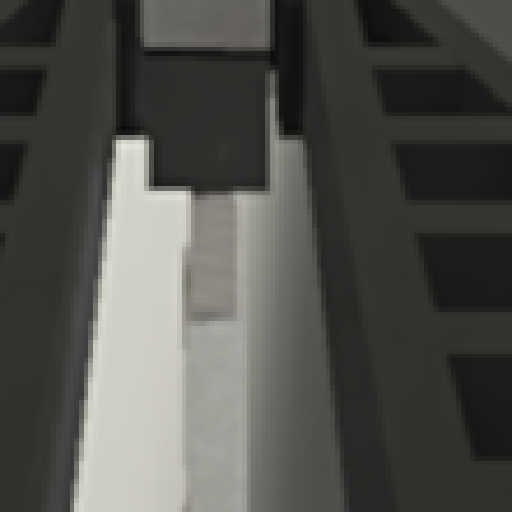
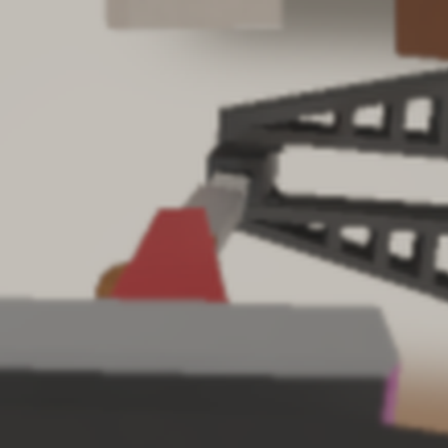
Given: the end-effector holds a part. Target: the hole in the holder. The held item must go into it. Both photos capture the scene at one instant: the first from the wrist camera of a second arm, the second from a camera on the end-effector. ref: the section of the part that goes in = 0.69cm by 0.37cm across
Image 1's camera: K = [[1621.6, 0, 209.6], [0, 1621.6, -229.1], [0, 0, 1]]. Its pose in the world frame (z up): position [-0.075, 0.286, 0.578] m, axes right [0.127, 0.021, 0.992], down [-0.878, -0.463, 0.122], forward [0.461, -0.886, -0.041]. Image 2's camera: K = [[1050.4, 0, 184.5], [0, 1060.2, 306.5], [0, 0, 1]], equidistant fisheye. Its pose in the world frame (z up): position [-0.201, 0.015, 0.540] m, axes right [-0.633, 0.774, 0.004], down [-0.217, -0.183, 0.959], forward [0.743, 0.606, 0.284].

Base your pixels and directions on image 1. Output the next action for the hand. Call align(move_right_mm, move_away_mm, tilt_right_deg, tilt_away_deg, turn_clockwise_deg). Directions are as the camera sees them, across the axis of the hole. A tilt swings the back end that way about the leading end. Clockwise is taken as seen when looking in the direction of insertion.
align(0.0, 0.0, 0, 0, -5)

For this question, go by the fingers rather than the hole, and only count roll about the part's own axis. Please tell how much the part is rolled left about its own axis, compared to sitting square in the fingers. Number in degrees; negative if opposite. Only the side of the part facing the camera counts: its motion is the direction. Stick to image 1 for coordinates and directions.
-5.0
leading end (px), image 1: [211, 169]
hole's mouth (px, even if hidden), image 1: [211, 144]
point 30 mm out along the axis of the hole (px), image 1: [213, 425]
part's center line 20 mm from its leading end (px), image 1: [213, 359]
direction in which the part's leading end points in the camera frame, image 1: [-0.01, -0.91, -0.42]
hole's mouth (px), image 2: [234, 180]
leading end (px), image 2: [232, 183]
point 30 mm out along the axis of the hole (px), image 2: [204, 224]
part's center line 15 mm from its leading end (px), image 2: [217, 204]
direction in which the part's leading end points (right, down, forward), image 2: [0.23, -0.37, 0.90]
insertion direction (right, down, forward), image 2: [0.23, -0.37, 0.90]
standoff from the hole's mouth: 2 mm
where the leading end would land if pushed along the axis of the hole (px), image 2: [234, 180]
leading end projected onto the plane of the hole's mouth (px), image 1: [211, 144]
